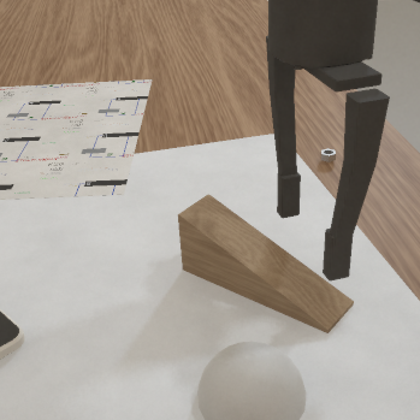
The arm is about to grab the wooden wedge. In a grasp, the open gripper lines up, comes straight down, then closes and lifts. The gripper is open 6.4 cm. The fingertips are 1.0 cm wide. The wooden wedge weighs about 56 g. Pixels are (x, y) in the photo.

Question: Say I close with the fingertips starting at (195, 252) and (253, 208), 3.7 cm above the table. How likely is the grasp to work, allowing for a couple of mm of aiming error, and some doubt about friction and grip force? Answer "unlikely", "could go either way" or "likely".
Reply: could go either way
